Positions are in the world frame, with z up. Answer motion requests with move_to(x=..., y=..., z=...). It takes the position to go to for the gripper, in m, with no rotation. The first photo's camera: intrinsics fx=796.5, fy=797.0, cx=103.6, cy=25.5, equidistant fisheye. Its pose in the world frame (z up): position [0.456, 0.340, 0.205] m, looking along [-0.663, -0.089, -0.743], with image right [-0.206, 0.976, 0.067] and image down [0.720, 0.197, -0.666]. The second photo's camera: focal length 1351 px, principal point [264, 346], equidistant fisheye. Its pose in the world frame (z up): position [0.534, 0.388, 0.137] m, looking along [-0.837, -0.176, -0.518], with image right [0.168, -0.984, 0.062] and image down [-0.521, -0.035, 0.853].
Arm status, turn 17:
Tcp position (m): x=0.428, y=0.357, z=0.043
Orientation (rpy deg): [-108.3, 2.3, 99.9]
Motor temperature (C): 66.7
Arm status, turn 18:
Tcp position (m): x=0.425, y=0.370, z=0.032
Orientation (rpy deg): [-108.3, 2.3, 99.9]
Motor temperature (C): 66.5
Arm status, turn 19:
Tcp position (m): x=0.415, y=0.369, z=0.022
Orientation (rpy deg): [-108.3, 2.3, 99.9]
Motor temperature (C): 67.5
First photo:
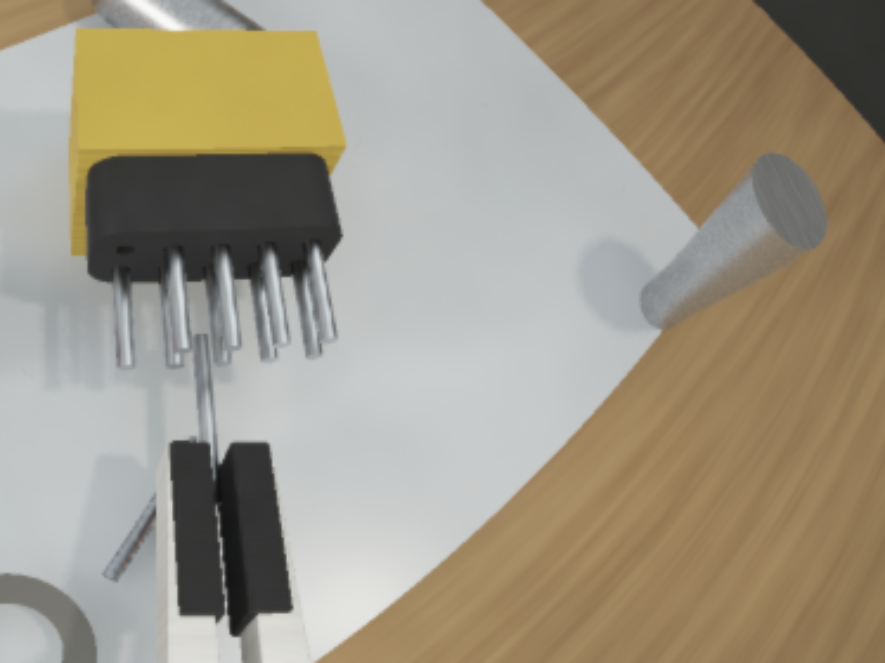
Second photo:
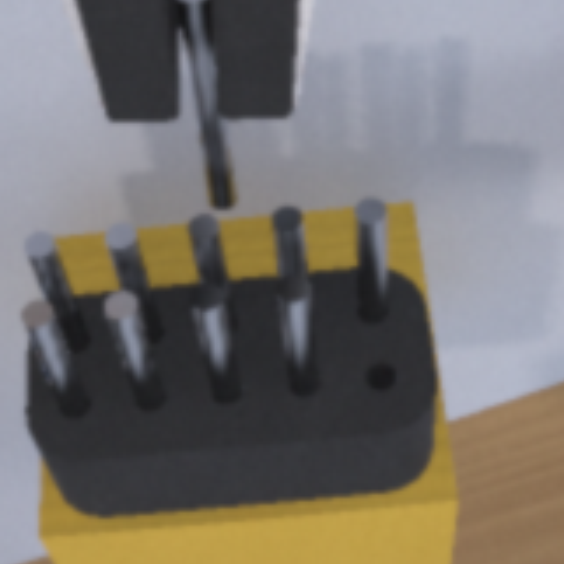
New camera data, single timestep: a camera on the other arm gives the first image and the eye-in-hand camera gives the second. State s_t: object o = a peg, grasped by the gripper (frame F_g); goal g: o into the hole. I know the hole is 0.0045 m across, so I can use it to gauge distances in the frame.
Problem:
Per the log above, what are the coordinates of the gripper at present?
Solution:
x=0.415, y=0.369, z=0.022
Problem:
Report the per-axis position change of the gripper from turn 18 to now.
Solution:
x=-0.010, y=-0.001, z=-0.010
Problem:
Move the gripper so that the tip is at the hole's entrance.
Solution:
move_to(x=0.407, y=0.347, z=0.046)
